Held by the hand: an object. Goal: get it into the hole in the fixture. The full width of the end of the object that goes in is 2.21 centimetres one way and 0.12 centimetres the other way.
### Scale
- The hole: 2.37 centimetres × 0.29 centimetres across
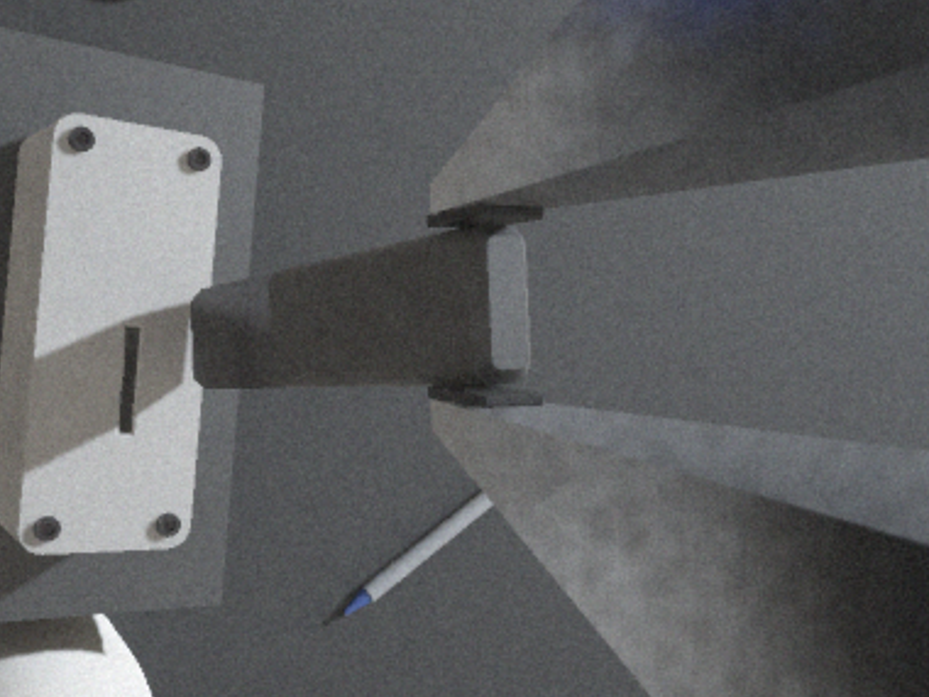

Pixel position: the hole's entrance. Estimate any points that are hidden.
(130, 380)
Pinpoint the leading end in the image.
(192, 340)
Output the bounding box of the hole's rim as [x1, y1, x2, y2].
[118, 326, 141, 434]
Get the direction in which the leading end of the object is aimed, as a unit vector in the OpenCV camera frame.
[-0.57, 0.06, 0.82]
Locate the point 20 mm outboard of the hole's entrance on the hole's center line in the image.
(158, 387)
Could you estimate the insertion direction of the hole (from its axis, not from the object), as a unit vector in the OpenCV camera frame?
[-0.56, -0.02, 0.83]
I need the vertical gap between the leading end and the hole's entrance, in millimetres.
0.9 mm
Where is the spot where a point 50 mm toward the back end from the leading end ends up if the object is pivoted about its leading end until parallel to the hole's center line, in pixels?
(285, 350)
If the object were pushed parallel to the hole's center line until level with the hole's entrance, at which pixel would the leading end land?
(191, 340)
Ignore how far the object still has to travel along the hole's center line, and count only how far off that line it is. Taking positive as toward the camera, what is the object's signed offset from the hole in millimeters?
-12.0 mm
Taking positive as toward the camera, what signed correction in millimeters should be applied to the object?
+12.0 mm
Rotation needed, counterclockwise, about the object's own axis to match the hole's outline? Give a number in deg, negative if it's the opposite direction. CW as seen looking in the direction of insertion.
-5
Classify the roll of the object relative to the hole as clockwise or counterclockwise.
Counterclockwise
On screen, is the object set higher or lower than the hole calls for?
higher
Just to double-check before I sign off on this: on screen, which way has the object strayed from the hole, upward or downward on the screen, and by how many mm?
Upward, 11.2 mm
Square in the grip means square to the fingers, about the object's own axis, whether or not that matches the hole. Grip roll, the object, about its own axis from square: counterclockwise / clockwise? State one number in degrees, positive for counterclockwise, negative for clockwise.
0
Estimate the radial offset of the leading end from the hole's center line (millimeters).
16.4 mm
